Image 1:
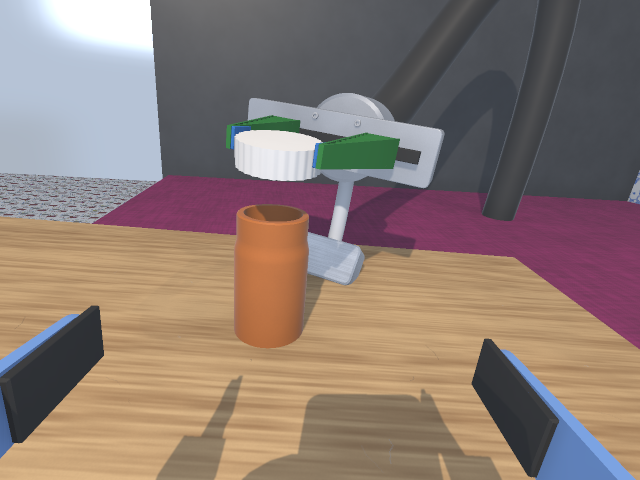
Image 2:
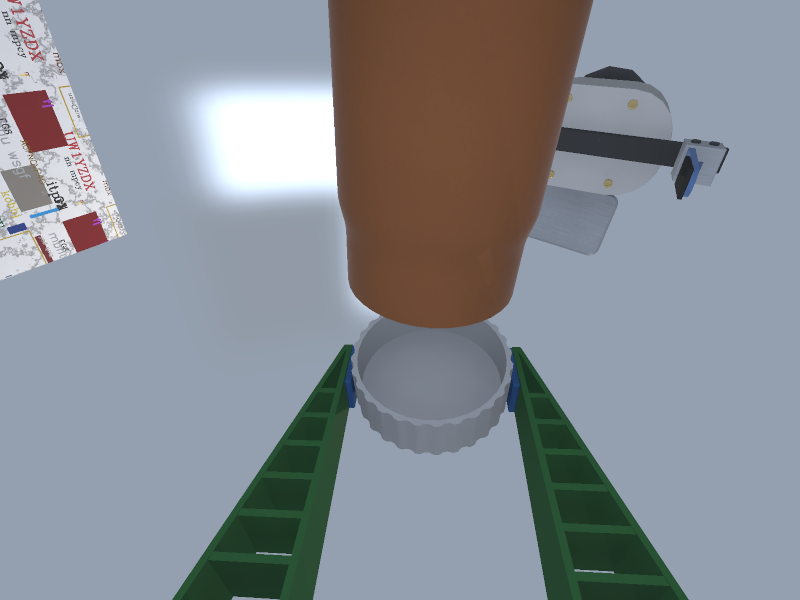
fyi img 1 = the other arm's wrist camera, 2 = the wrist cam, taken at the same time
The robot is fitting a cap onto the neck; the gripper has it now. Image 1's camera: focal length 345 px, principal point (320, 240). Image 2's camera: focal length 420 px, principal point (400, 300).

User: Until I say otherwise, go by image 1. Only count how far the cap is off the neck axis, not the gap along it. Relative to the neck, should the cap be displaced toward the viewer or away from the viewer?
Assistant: Away from the viewer

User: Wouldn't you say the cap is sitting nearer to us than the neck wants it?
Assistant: Yes

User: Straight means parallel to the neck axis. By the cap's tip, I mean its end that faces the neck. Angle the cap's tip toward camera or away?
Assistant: toward

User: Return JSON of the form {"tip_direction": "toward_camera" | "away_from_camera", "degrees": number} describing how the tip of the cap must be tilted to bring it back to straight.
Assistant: {"tip_direction": "toward_camera", "degrees": 8.3}
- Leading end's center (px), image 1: (278, 166)
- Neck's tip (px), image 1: (273, 212)
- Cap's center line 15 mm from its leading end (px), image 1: (280, 139)
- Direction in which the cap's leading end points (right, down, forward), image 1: [-0.11, 0.88, 0.47]
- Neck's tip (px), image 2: (430, 278)
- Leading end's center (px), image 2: (430, 354)
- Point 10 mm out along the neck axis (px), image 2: (427, 308)
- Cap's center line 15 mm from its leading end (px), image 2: (430, 384)
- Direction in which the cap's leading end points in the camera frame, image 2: [-0.05, -0.73, -0.68]
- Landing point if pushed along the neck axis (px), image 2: (439, 278)
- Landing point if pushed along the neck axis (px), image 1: (276, 213)

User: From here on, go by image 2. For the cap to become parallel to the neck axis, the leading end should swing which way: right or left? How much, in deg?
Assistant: Right, 4.2 degrees

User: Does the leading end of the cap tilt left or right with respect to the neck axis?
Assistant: Left
